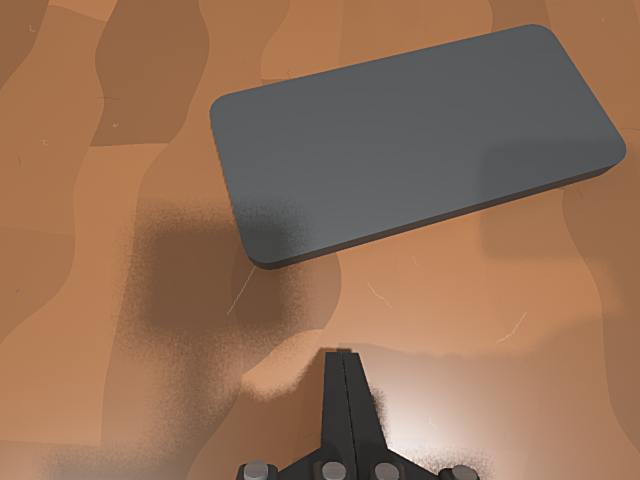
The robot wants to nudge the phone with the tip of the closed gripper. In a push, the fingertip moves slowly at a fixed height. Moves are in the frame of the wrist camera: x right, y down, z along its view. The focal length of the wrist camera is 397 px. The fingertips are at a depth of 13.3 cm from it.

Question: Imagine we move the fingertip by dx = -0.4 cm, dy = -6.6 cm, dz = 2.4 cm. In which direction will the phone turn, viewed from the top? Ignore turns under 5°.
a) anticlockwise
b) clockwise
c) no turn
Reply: b

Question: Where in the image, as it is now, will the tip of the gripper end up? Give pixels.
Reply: [327, 183]

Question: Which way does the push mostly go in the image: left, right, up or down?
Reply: up
